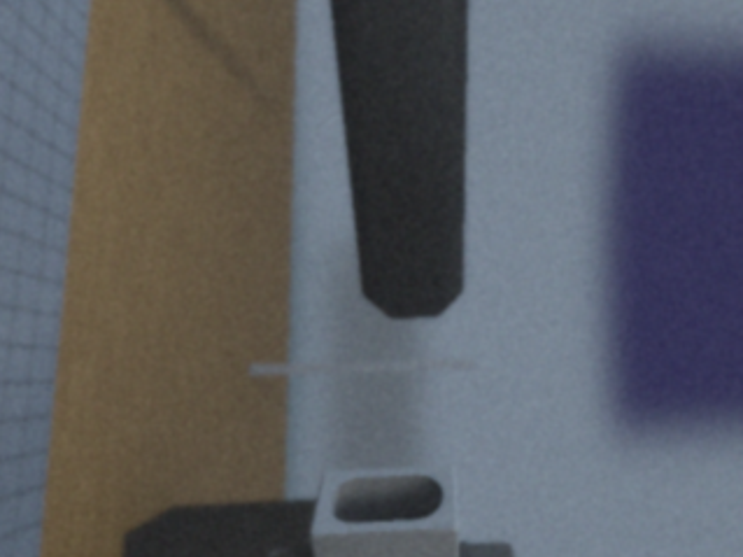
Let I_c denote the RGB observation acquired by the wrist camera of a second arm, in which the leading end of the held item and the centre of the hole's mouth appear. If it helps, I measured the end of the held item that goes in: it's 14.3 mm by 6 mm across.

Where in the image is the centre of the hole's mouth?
(386, 497)
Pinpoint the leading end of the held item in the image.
(413, 310)
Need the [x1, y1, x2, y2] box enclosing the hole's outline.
[328, 474, 443, 523]
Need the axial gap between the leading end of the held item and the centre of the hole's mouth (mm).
25.6 mm
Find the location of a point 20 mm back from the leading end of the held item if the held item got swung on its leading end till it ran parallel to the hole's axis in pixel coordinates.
(406, 175)
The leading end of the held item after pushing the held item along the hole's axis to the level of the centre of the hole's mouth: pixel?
(421, 446)
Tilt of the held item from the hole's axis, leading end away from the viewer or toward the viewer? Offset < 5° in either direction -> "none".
away
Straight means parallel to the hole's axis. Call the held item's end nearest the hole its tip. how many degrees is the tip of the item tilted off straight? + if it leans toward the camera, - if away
-8.8°
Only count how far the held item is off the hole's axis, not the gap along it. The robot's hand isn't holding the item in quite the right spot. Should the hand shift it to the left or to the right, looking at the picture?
It should shift it to the left.
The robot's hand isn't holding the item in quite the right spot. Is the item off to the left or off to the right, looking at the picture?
It's off to the right.
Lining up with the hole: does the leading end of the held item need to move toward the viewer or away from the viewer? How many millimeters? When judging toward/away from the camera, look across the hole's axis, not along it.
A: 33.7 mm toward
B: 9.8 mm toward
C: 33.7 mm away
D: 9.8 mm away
B
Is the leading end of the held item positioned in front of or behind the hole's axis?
behind
